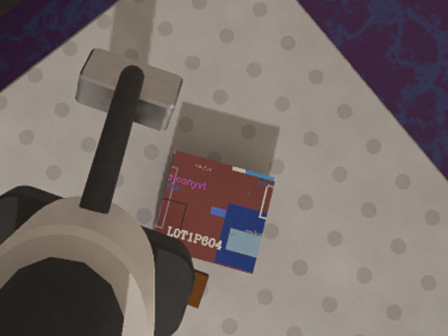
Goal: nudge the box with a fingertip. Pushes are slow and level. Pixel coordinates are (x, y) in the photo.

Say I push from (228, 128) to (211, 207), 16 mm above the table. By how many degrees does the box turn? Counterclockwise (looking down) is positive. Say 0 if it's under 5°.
0
